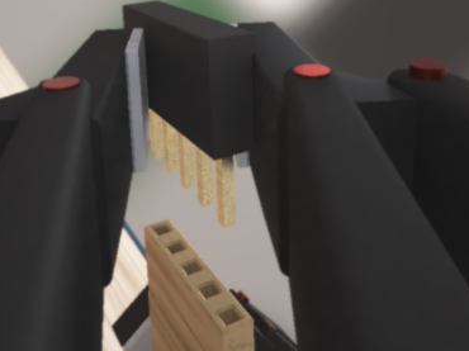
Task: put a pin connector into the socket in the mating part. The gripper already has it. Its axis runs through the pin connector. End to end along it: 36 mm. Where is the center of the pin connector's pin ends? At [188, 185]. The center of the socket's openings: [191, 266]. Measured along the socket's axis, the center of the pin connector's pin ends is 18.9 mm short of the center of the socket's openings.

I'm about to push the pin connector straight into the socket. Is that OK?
Yes. It's lined up and straight, so guide it straight in.
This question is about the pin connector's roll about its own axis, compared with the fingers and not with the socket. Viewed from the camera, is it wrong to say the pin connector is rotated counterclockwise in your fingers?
No
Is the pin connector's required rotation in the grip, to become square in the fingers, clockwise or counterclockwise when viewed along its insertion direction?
Clockwise
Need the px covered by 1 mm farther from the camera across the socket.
3.1
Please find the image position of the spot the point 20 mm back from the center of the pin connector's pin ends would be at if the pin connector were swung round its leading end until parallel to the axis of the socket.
[184, 94]
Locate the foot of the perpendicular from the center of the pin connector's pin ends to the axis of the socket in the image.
[187, 186]
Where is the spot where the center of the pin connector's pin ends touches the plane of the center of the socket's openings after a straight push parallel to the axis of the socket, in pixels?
[192, 265]
